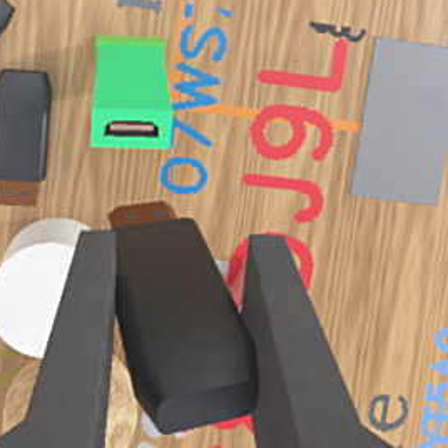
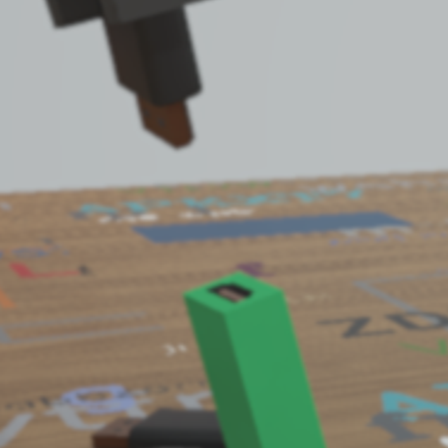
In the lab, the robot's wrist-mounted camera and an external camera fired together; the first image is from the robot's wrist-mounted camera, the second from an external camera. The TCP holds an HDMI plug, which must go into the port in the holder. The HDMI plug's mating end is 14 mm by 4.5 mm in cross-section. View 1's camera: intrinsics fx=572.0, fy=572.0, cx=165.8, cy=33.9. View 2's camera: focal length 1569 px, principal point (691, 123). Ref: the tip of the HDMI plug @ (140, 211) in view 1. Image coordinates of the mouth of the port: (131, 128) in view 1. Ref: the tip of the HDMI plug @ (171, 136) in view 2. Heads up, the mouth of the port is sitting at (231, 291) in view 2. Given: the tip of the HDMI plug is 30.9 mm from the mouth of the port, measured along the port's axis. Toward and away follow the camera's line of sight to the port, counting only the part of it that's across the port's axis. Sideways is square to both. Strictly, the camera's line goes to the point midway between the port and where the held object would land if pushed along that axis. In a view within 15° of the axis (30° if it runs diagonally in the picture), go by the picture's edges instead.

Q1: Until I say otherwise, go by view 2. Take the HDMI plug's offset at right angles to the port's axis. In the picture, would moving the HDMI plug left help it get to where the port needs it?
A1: No

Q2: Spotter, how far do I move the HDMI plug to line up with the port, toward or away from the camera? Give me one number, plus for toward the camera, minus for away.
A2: -2.4 mm

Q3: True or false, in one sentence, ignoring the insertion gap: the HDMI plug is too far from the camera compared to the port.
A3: False, it is not too far from the camera.

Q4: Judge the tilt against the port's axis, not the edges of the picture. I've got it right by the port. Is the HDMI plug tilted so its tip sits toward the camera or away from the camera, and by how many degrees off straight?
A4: Tip away from the camera, 10.7°

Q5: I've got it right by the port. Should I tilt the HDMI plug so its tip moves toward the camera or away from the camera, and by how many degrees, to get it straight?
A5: Tip toward the camera, 10.7°

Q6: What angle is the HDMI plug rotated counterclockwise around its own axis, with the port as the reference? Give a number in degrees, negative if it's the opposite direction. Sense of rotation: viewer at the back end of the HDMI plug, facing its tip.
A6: 1.5

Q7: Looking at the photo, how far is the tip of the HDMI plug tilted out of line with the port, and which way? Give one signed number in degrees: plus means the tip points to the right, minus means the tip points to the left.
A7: -2.6°

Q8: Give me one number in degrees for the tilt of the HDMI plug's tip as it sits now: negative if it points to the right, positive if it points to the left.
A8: +2.6°

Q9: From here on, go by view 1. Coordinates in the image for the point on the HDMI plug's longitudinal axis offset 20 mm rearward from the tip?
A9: (164, 279)

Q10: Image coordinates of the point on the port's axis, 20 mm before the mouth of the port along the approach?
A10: (132, 170)

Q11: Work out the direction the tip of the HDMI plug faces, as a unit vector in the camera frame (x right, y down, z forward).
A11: [-0.26, -0.33, 0.91]

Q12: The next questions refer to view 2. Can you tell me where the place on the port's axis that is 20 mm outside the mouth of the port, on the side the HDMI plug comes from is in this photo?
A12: (202, 188)

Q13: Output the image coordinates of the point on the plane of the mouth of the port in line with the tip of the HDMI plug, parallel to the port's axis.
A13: (218, 299)

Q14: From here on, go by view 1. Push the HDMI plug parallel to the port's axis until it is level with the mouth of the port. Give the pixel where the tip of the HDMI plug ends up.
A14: (136, 139)

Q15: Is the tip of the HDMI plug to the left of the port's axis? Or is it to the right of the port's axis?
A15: right

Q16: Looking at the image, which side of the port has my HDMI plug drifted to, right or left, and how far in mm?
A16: Right, 1.3 mm

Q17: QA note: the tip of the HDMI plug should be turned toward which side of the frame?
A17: Right
